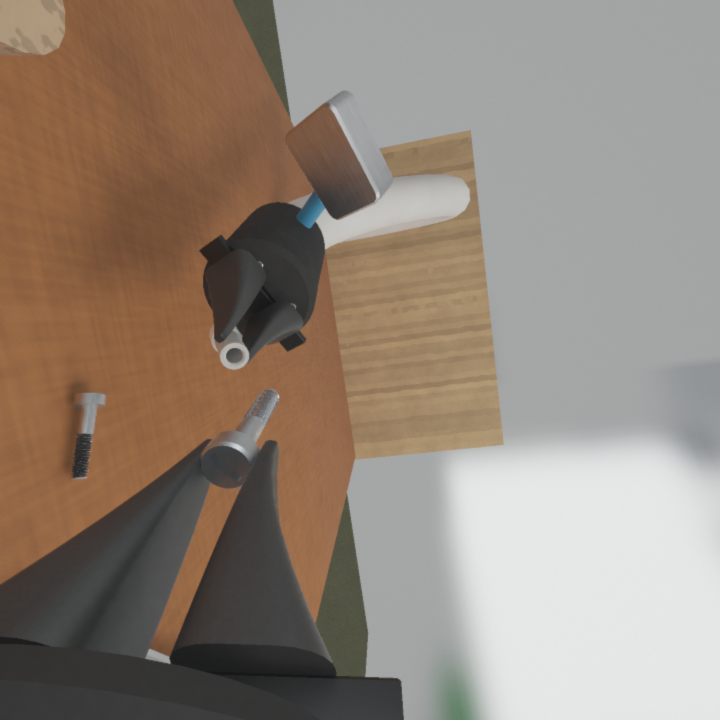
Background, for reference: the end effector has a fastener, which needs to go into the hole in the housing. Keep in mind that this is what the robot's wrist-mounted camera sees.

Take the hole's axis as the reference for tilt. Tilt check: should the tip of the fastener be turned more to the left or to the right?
left
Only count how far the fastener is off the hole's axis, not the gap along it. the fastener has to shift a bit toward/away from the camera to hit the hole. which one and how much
toward, 6.2 mm
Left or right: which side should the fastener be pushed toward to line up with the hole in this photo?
left
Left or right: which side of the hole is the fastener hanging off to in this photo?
right
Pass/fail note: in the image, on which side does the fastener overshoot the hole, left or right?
Right
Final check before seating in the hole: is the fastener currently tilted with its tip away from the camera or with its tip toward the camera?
It is tilted with its tip 12° away from the camera.
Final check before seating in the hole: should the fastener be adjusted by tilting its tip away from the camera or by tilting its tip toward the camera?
It should be adjusted by tilting its tip 12° toward the camera.
